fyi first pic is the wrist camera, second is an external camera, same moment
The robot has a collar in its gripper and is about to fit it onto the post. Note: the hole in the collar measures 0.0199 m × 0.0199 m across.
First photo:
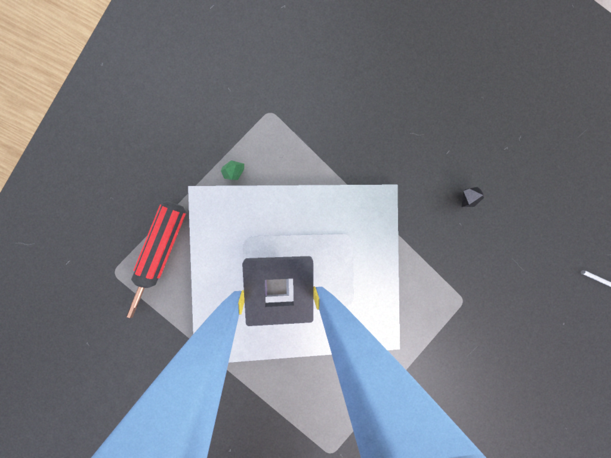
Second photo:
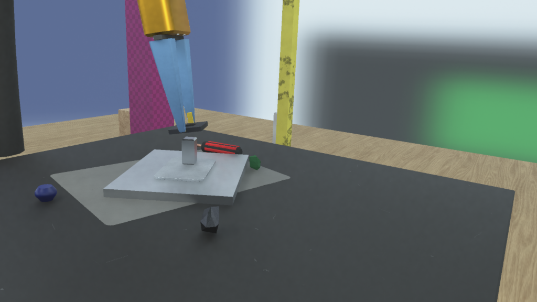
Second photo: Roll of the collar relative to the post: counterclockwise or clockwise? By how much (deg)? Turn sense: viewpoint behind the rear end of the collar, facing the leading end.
0°
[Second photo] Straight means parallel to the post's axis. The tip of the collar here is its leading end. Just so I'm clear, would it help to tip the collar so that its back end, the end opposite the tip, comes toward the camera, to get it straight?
Yes
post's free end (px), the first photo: (276, 284)
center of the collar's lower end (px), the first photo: (279, 289)
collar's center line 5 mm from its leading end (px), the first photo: (279, 291)
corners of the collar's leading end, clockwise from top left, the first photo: (243, 258), (312, 255), (312, 317), (247, 321)
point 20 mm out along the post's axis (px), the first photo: (276, 291)
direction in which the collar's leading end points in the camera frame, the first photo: [-0.09, -0.19, 0.98]
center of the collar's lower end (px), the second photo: (189, 129)
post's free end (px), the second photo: (189, 137)
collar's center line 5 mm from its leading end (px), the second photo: (188, 126)
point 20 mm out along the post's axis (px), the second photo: (189, 124)
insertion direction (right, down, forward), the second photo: [-0.04, 0.97, 0.26]
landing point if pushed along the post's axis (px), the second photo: (189, 138)
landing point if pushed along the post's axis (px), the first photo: (279, 284)
